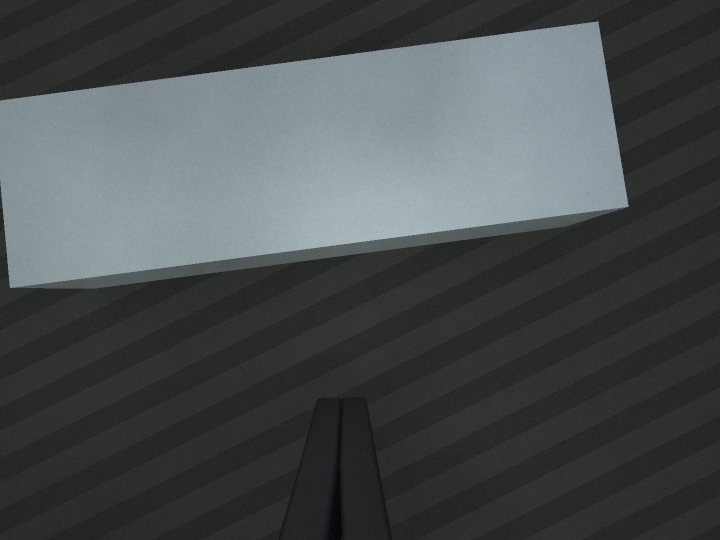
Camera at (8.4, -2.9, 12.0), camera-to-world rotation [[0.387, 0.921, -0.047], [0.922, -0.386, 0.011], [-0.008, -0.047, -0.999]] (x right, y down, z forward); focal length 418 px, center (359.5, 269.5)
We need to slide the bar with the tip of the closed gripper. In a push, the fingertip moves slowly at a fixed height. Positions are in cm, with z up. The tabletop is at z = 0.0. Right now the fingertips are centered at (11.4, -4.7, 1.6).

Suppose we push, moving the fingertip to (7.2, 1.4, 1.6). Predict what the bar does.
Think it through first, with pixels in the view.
The push goes from (343, 430) to (504, 176).
In the view, it goes mostly up.
The center of mass is at (314, 171).
The push's line passes right of the center of mass.
Pushing up, right of the center of mass, turns it counterclockwise.
Answer: It slides, and turns counterclockwise by about 15° (seen from above).

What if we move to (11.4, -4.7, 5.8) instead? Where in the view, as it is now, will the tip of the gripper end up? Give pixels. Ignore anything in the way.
(329, 529)
